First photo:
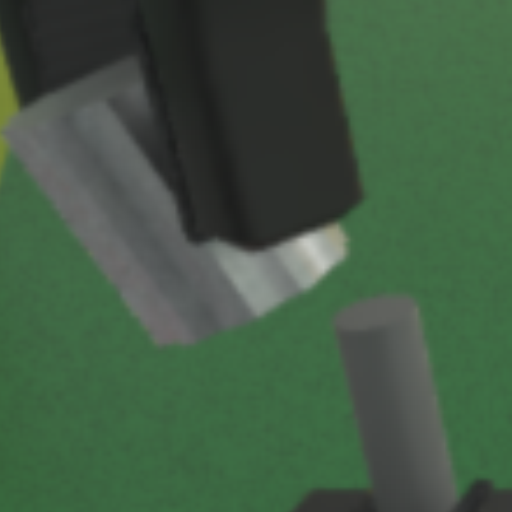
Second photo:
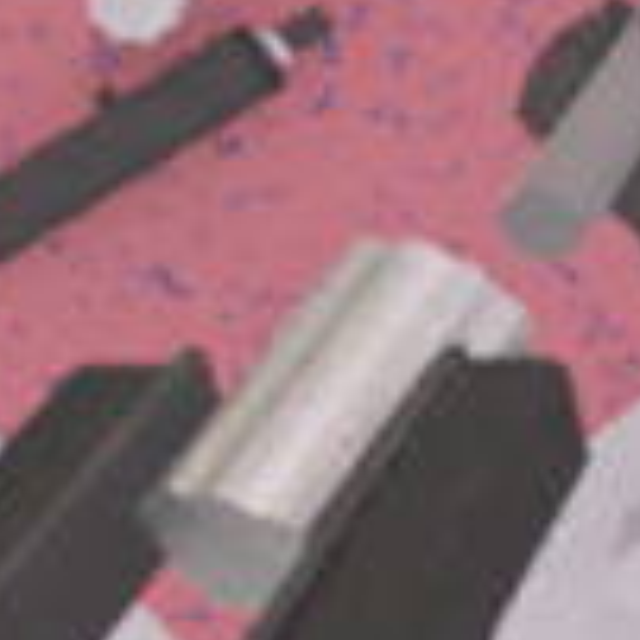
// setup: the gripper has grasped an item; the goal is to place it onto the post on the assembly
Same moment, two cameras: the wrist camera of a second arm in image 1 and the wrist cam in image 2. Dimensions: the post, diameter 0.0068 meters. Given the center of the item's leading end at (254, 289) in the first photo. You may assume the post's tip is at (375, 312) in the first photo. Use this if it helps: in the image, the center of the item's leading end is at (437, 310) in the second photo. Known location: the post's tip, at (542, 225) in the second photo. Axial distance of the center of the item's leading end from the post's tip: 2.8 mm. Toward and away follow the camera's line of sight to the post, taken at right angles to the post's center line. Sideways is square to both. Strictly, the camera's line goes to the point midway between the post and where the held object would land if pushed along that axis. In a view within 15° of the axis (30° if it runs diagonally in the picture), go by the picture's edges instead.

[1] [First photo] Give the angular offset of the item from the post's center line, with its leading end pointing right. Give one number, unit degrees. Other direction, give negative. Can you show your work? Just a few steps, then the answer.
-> Leading end at (254, 289)
20 mm back along its center line: (124, 103)
If it were straight, that would be at (204, 85)
The difference has a component of 83.1 px left
At about 14.1 px/mm, that's 83.1 / 14.1 = 5.9 mm
Its tail end leans asin(5.9 / 20) = 17° that way, so its leading end points right
So: +17

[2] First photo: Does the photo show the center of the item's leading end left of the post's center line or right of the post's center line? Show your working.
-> Leading end at (254, 289), post at (375, 312)
Gap along the axis ≈ 2.8 mm
Pushed straight on, it lands at (261, 316)
Its miss has a component of 111.5 px left
Scale that way ≈ 12.91 px/mm
Offset = 111.5 / 12.91 = 8.6 mm
So: Left

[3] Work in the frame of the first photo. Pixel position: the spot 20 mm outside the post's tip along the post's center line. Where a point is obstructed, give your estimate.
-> (330, 111)

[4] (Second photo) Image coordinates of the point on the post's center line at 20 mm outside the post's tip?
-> (425, 398)

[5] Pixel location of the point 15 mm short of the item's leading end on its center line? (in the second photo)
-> (315, 474)

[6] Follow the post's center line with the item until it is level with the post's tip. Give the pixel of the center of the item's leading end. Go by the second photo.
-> (453, 288)

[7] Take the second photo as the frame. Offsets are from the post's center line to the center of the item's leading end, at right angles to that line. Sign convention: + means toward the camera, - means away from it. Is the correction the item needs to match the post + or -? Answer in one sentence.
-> The correction is +.

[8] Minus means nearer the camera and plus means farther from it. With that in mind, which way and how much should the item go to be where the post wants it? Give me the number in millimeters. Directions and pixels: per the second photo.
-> -9.6 mm
